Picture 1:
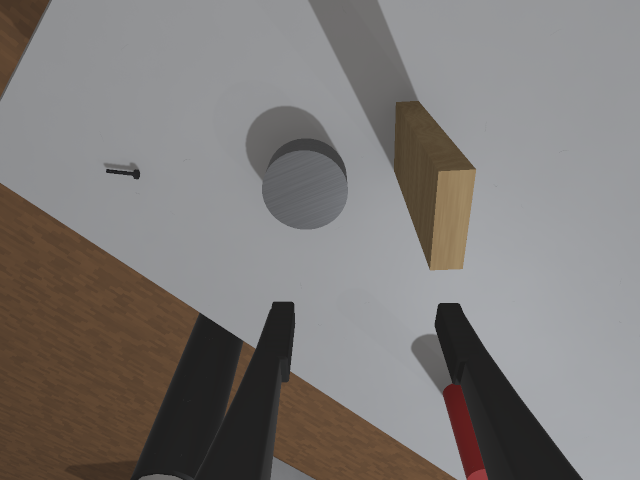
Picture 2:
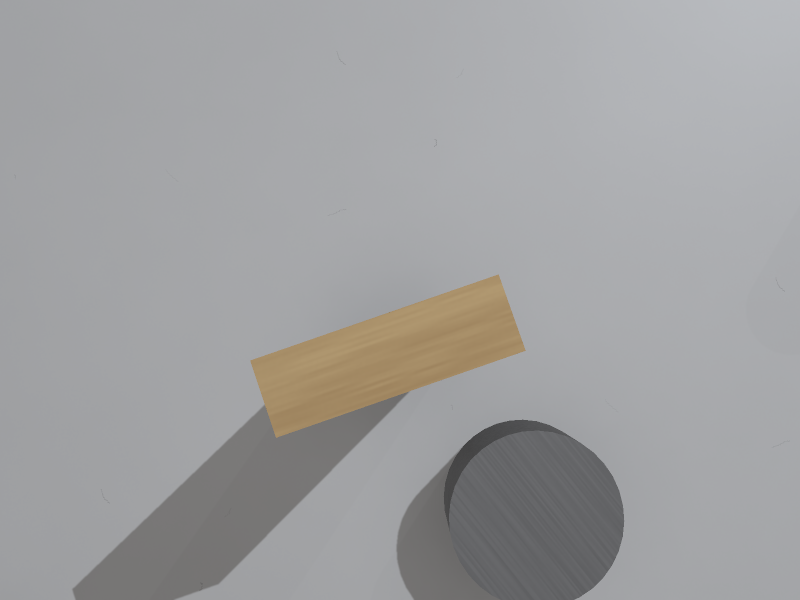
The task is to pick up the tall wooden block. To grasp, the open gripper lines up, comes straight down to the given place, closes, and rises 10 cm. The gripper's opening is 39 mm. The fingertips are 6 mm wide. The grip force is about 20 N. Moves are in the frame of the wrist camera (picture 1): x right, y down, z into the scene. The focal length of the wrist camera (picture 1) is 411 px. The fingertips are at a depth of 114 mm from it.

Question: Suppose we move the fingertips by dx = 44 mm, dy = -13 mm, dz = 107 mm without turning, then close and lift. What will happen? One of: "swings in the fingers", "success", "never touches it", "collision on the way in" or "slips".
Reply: never touches it
